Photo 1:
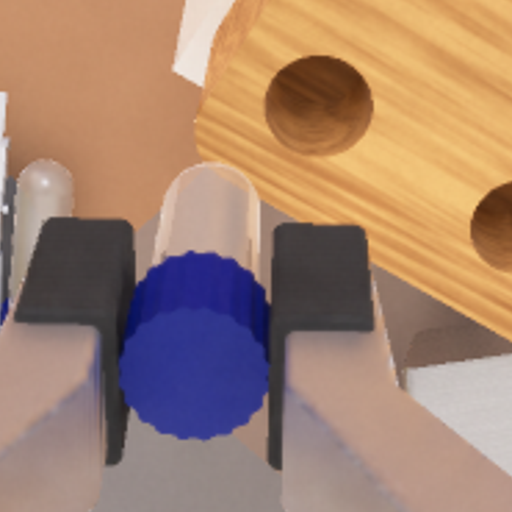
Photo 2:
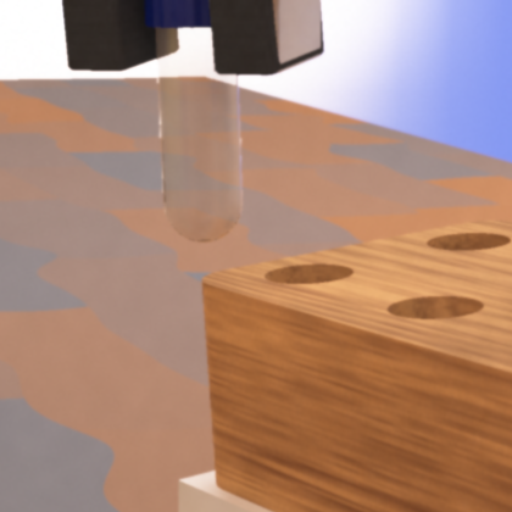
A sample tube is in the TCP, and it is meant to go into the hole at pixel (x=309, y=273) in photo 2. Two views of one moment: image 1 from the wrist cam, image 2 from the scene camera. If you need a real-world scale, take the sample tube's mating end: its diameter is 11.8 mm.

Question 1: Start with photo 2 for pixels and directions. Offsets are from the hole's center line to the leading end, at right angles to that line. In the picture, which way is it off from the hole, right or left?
left

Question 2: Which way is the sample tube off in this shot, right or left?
It's off to the left.

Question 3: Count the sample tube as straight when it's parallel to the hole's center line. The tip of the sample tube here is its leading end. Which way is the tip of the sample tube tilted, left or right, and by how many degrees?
Left, 2 degrees

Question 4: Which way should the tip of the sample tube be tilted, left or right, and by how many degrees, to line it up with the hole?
Right, 2 degrees

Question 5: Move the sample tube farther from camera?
Yes

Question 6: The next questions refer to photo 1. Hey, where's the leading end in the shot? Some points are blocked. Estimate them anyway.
(213, 192)

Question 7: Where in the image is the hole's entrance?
(318, 107)

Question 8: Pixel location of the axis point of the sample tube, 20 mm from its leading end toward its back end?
(205, 263)

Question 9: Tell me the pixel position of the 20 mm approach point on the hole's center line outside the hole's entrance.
(319, 171)

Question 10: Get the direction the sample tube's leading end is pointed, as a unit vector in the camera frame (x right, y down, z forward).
[-0.04, -0.45, 0.89]

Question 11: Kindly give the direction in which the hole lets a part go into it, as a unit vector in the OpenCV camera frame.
[-0.02, -0.47, 0.88]

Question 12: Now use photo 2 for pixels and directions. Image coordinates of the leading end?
(204, 240)

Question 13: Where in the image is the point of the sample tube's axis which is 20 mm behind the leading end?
(199, 108)

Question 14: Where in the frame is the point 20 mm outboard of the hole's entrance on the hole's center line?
(301, 144)

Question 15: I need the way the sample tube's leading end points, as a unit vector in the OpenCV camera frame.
[0.02, 0.97, 0.25]

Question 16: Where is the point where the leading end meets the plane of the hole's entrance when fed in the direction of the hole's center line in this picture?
(207, 283)

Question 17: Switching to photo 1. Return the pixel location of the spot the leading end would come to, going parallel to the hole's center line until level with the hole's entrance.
(217, 171)

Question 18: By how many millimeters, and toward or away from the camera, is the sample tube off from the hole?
9.8 mm away from the camera.

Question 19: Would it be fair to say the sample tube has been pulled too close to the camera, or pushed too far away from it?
pushed
